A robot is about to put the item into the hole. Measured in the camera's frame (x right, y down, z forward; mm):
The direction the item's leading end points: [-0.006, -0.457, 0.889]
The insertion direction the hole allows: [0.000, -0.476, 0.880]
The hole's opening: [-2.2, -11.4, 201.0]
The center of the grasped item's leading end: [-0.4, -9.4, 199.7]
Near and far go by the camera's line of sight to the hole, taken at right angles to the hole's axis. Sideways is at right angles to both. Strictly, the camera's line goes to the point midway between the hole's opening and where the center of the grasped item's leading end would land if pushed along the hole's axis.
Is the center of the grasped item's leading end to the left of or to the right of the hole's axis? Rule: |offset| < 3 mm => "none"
none
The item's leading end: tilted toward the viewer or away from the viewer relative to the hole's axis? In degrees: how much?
1° away
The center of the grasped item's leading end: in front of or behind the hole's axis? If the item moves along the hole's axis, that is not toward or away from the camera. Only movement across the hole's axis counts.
Behind
